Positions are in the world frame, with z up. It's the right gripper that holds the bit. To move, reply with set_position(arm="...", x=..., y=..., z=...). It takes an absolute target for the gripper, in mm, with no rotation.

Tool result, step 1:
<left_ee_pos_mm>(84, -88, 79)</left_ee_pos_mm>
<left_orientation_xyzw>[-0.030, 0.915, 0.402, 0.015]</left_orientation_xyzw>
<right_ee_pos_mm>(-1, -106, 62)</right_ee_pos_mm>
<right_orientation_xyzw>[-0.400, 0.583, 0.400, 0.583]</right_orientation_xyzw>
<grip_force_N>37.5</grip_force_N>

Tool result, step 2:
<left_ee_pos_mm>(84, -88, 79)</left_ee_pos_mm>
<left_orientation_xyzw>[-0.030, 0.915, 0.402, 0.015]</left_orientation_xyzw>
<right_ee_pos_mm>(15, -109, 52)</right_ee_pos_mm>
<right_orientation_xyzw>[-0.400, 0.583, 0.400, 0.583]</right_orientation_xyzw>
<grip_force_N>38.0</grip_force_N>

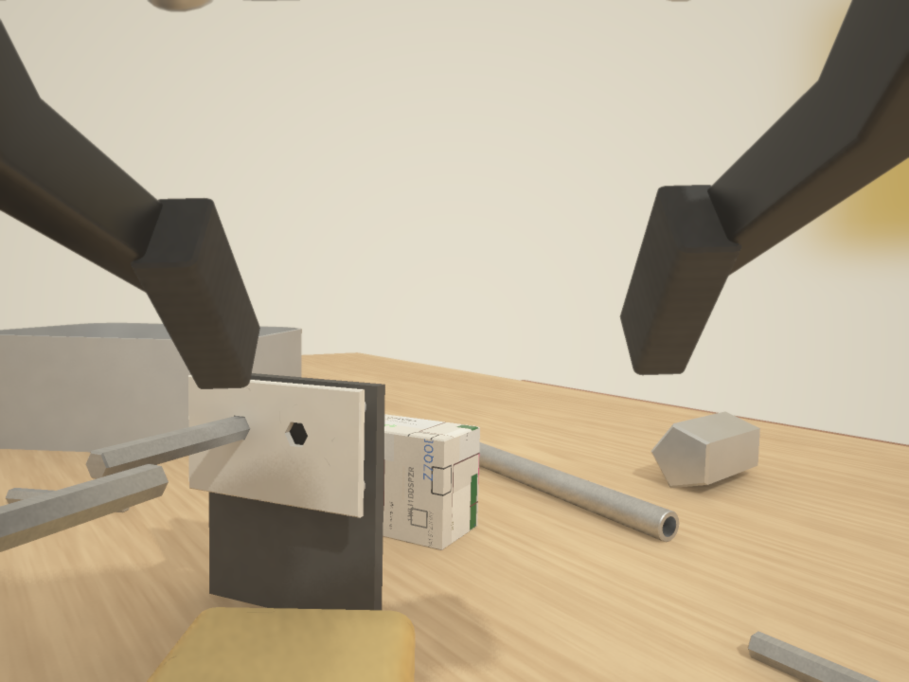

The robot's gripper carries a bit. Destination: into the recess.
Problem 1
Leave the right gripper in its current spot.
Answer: set_position(arm="right", x=15, y=-109, z=52)
